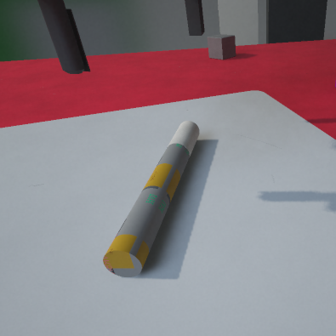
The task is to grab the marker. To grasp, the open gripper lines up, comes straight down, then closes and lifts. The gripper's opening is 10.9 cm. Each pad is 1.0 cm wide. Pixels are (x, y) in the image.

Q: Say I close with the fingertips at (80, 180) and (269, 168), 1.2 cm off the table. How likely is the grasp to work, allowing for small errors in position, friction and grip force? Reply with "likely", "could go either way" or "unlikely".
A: could go either way
